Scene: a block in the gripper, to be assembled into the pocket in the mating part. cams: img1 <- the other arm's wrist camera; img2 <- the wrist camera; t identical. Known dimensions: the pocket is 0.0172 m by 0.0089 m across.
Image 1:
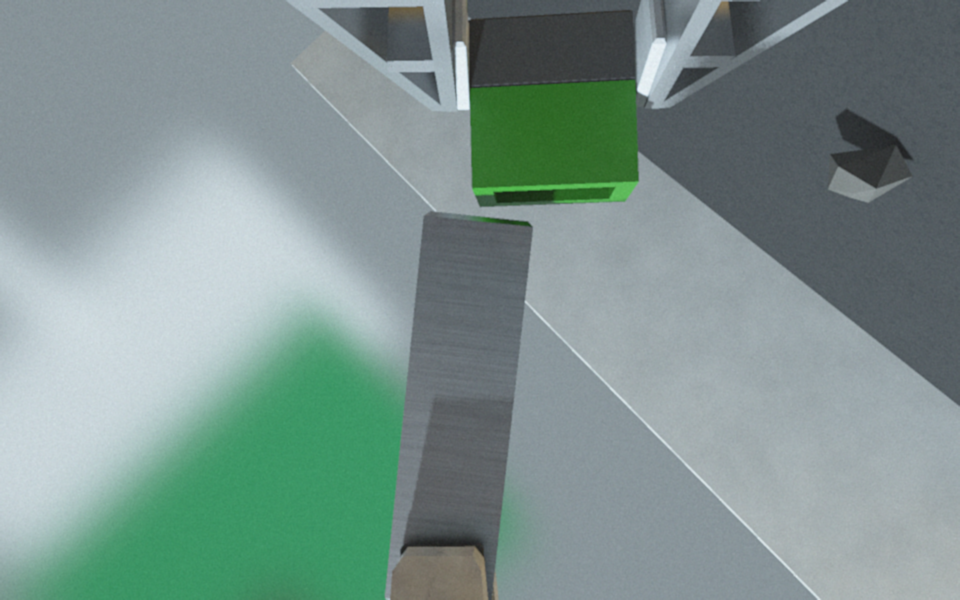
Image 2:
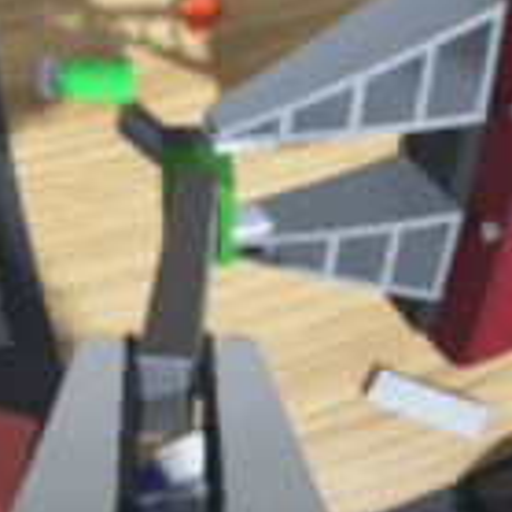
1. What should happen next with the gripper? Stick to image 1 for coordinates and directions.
Tilt the block's rear end 8 degrees right and 6 degrees toward the camera, pivoting on its leading end. Move the block 10.8 mm right. Then guide it straight in.
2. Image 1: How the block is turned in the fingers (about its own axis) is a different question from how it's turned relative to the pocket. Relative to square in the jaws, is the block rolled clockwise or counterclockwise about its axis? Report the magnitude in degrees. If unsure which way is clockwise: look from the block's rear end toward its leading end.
0 degrees
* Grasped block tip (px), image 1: (480, 217)
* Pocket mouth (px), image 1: (553, 195)
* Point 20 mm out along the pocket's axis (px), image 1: (557, 331)
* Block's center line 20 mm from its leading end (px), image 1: (466, 350)
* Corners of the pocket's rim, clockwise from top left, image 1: (493, 191), (615, 186), (609, 199), (496, 203)
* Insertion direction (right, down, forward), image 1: [-0.02, -1.00, 0.05]
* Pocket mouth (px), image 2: (198, 229)
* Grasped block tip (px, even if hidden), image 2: (197, 198)
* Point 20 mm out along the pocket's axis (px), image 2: (201, 296)
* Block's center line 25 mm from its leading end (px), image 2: (186, 269)
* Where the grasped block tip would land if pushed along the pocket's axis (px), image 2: (197, 190)
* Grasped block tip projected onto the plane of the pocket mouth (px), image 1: (480, 198)
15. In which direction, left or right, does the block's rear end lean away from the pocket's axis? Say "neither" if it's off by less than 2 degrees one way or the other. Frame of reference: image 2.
Left
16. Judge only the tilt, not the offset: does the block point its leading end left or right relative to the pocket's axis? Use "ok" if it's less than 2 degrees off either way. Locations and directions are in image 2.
Right
